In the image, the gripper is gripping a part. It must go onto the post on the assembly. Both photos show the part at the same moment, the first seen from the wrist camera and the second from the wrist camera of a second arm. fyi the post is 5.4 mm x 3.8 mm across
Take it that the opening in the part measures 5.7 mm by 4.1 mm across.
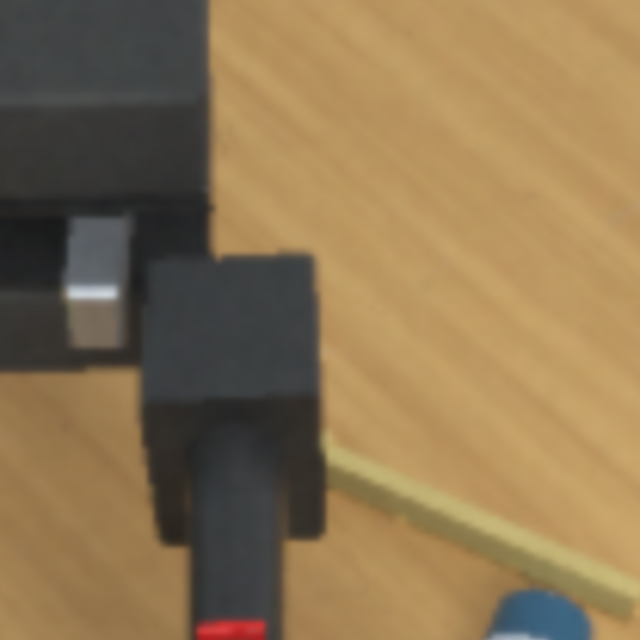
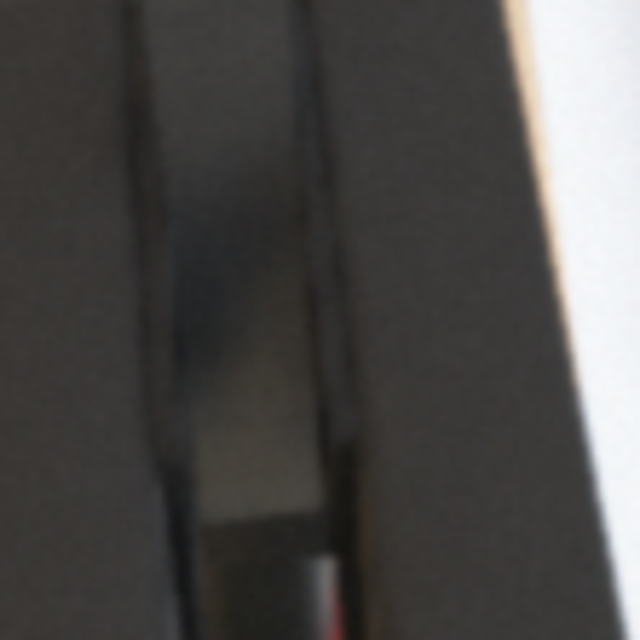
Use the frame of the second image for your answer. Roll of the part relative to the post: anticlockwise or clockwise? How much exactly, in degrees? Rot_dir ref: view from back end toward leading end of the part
4° anticlockwise

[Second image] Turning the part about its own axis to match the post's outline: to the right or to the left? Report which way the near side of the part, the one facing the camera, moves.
Right

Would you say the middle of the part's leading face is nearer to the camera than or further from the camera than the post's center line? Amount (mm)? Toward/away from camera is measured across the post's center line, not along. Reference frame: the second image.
10.0 mm further

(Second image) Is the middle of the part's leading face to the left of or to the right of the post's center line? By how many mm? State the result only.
0.6 mm left
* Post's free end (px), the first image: (94, 323)
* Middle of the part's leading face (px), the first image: (236, 331)
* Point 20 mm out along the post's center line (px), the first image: (79, 536)
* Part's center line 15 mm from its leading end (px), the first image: (236, 487)
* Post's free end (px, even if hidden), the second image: (259, 482)
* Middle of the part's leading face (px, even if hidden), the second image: (229, 297)
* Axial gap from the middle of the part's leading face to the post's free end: 0.2 mm
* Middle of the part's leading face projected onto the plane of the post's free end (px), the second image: (229, 295)
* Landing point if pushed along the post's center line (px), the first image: (236, 330)
